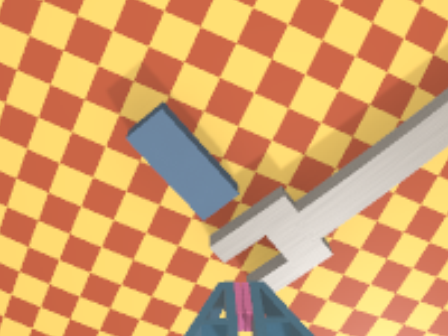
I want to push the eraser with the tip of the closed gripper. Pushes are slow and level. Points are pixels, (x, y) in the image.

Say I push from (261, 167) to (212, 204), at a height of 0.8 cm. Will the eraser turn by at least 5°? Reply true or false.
true
